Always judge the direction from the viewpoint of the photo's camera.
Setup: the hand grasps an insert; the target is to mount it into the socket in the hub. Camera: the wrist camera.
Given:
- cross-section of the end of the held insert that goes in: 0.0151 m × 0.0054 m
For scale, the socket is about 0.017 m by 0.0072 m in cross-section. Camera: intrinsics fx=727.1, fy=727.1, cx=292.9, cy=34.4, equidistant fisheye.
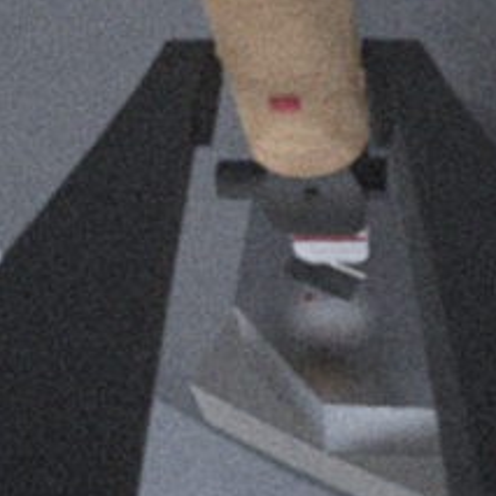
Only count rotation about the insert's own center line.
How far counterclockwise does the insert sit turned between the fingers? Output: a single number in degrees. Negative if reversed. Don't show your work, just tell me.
-5

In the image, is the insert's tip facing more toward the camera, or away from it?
Away
